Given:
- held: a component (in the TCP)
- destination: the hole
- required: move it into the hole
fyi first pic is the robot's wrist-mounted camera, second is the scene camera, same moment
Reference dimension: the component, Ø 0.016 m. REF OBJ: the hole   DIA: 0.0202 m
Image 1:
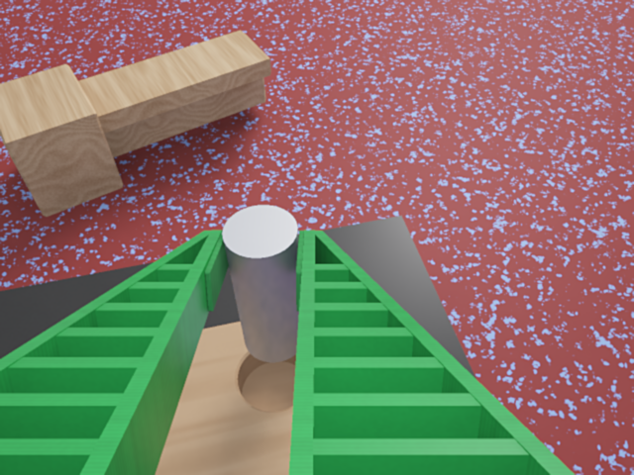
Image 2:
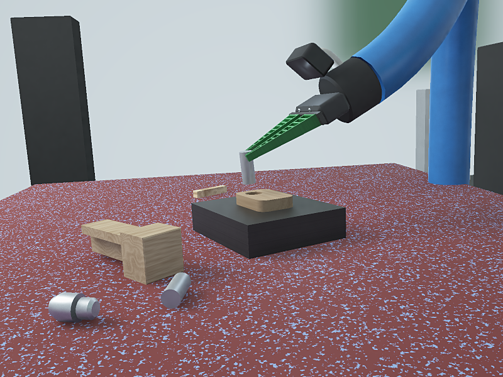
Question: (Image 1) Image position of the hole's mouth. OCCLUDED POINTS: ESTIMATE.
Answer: [274, 375]
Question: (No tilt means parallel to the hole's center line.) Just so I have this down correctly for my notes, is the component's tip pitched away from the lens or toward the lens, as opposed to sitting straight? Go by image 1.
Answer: Toward
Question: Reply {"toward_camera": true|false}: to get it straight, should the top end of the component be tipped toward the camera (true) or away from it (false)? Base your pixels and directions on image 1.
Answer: {"toward_camera": true}
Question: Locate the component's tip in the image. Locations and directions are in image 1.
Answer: [274, 336]
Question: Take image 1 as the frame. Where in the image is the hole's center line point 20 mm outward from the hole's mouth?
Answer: [268, 337]
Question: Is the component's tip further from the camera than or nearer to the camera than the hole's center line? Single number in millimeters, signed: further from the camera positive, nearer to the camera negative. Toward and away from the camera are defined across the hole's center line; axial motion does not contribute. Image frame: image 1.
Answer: 4.6
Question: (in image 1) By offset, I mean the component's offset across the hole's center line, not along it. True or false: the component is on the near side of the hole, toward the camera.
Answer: False
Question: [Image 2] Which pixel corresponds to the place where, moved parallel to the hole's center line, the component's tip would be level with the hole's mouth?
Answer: [249, 193]
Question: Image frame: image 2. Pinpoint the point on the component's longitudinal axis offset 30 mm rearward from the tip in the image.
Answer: [246, 158]
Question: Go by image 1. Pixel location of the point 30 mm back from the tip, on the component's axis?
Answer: [264, 258]
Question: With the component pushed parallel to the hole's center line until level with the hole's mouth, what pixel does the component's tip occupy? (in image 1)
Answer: [277, 359]
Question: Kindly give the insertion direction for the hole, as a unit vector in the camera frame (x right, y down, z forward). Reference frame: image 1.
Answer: [0.01, 0.65, 0.76]
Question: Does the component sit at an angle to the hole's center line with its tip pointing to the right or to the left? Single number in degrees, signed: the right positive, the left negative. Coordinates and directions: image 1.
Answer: 0
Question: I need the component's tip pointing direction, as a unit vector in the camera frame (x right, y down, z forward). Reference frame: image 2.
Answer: [0.11, 0.97, 0.20]
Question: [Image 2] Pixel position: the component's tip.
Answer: [249, 183]
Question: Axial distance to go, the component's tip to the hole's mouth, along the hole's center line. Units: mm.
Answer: 12.6 mm
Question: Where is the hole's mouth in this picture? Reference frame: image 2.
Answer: [253, 193]
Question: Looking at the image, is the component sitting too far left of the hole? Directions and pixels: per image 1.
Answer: No
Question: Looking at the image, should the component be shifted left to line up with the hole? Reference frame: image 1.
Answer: Yes
